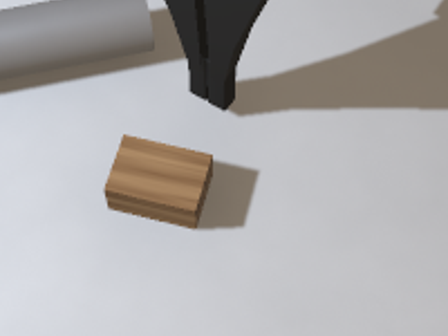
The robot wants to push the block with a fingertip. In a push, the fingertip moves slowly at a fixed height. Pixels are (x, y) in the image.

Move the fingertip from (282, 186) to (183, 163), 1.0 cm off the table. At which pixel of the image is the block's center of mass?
(159, 182)

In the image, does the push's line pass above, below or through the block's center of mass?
Above it

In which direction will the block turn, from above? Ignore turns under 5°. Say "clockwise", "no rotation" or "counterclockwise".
counterclockwise
